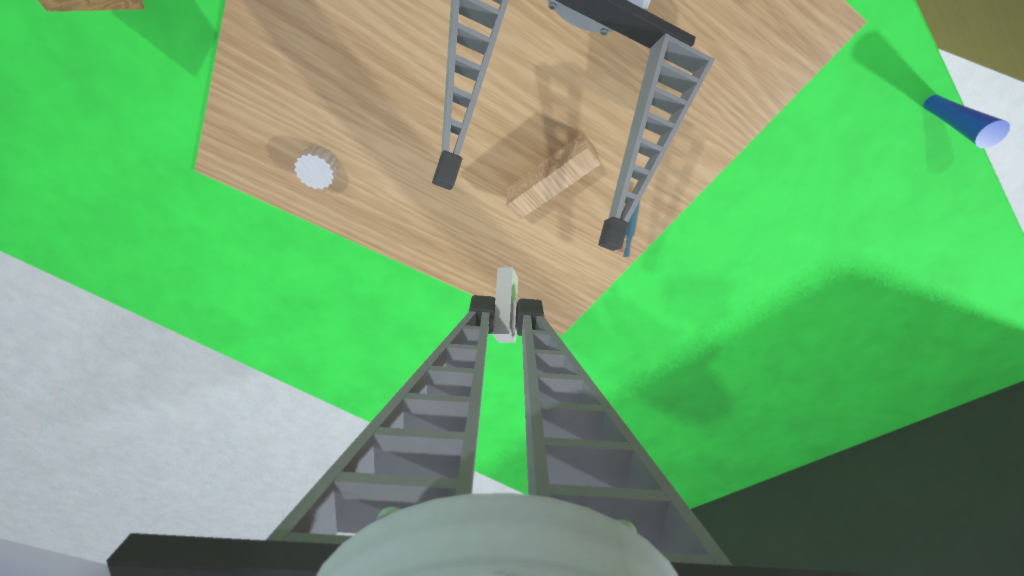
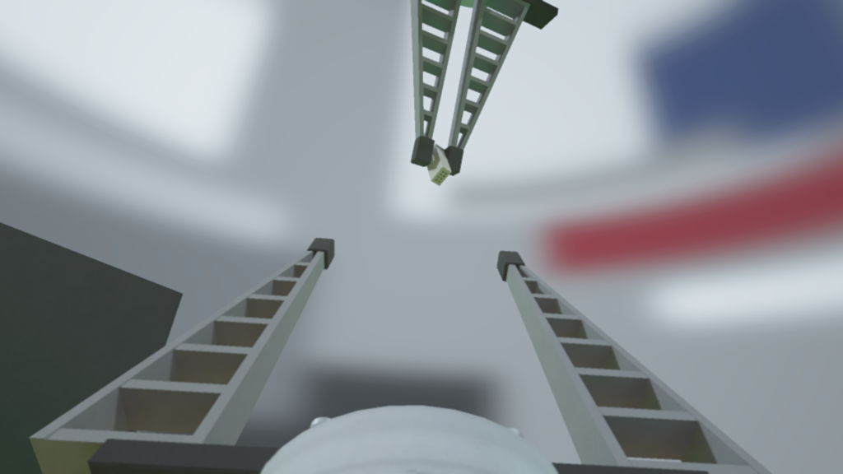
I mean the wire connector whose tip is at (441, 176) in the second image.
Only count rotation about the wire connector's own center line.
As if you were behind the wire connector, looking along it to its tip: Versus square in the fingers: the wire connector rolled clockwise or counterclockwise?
counterclockwise
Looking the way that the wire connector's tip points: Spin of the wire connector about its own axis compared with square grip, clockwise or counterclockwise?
counterclockwise
